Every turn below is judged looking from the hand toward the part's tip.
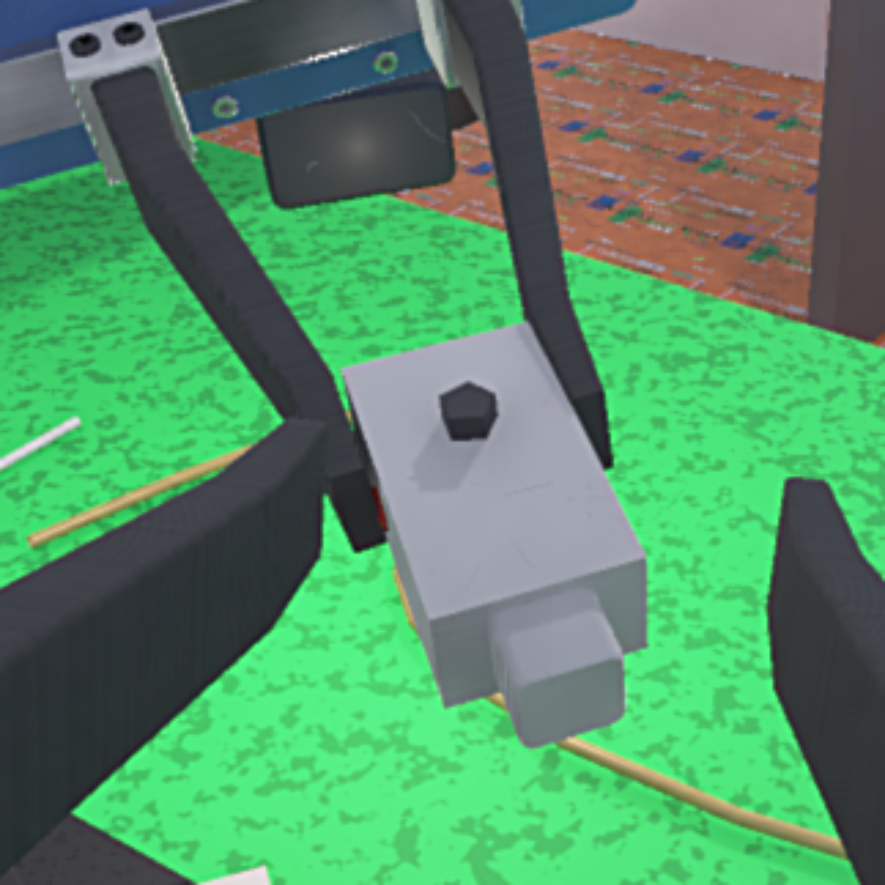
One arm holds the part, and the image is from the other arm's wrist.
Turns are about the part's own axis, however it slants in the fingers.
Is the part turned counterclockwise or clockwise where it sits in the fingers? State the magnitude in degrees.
counterclockwise, 4°
